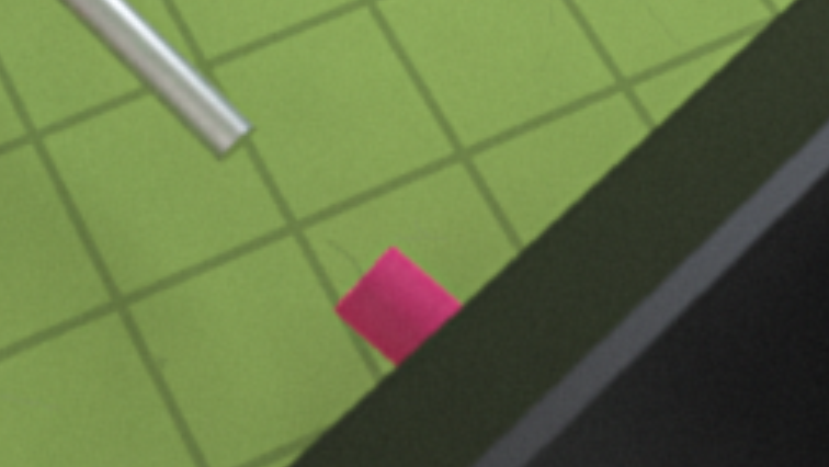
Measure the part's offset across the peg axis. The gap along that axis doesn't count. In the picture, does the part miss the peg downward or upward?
It misses downward in the picture.
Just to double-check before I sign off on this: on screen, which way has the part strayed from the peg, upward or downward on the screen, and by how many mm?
Downward, 1 mm
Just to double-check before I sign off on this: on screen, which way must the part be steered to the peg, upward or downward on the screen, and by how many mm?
Upward, 1 mm
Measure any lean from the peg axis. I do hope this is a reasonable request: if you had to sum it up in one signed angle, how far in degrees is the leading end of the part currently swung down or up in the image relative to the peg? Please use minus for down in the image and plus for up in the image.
-4.0°
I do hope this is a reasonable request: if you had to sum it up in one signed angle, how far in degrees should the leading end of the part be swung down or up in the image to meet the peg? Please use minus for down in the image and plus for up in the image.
+4.0°
